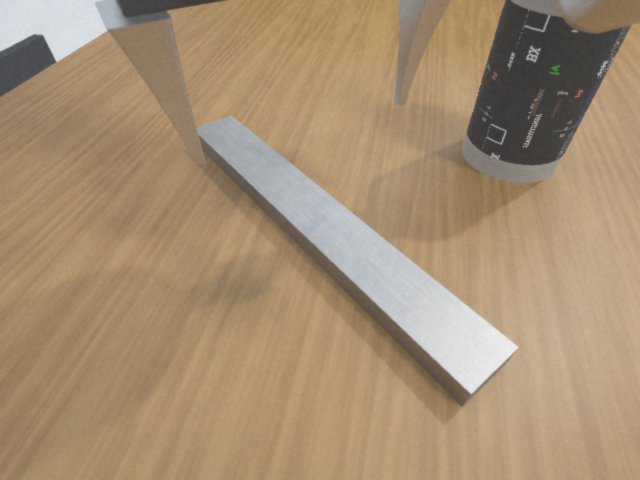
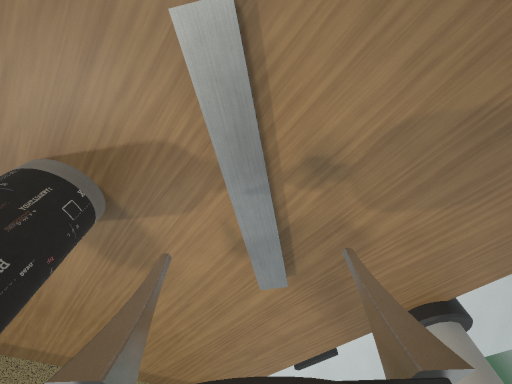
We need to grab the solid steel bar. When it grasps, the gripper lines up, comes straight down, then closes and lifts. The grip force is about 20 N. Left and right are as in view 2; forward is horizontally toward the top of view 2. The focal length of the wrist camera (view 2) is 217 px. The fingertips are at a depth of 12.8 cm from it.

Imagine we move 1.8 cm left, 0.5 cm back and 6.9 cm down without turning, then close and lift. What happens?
It's held firmly, and lifts cleanly.
